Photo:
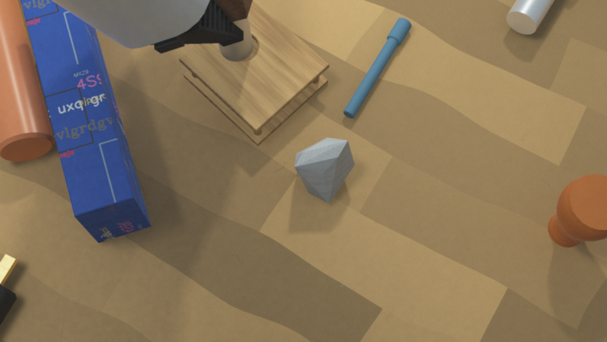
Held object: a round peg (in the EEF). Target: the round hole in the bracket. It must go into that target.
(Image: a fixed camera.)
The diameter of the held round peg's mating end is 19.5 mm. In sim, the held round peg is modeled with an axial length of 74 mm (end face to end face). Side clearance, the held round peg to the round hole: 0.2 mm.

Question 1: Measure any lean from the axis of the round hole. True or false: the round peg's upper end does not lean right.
true
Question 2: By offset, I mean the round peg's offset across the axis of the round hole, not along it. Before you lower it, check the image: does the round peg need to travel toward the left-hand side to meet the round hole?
No
